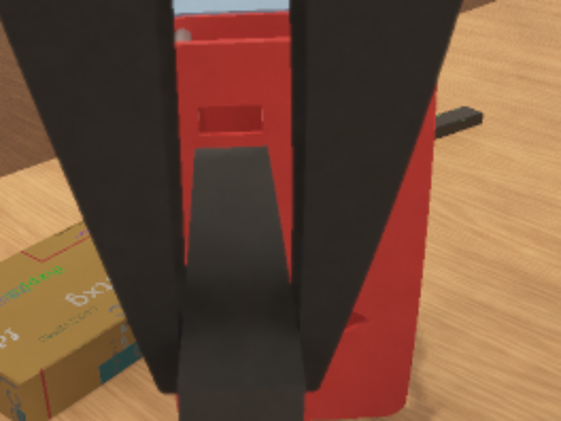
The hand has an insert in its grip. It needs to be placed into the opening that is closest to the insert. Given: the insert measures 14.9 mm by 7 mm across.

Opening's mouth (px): (230, 120)
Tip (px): (231, 163)
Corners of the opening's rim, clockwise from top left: (197, 107), (261, 105), (262, 133), (198, 135)
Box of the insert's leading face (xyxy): [194, 145, 268, 180]
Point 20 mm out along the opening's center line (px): (230, 154)
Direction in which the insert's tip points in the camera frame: [0.10, -0.31, 0.95]
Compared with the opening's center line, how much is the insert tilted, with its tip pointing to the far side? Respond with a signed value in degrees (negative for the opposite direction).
+2
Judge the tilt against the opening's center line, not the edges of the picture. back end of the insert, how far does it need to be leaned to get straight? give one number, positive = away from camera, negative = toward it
+2°
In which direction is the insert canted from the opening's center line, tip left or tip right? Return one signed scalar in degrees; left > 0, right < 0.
+1
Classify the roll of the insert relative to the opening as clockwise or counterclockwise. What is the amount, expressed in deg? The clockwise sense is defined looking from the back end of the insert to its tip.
0°
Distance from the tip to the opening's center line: 0.12 cm
